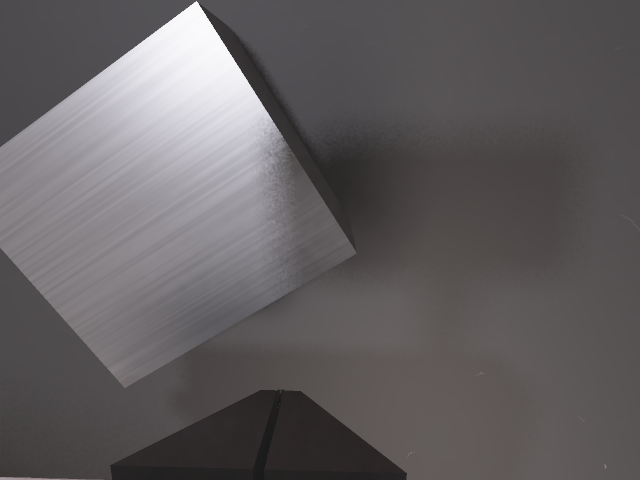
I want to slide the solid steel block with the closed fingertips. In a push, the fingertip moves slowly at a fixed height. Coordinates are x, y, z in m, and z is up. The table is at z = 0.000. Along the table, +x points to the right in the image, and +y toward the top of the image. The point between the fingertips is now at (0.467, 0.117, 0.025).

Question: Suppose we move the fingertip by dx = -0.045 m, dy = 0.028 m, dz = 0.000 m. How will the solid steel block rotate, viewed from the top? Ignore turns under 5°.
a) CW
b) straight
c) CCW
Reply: a
